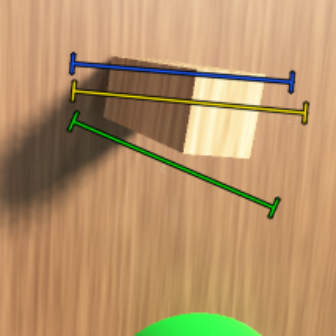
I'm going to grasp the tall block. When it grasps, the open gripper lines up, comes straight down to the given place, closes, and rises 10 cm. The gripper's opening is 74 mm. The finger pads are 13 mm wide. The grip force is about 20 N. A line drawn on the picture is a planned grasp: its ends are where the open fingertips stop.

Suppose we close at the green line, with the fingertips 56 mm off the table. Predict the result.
A finger catches its edge, and pushes it aside.
